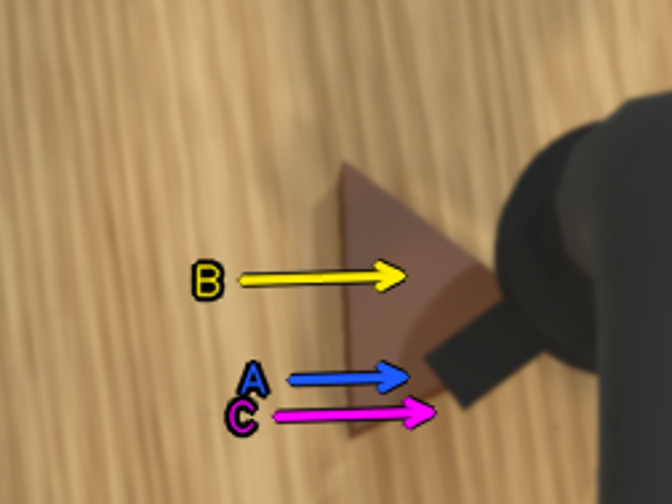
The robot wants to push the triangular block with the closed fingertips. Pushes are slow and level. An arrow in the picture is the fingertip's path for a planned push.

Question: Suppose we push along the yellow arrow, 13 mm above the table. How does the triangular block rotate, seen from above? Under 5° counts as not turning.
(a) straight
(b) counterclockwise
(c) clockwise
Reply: c
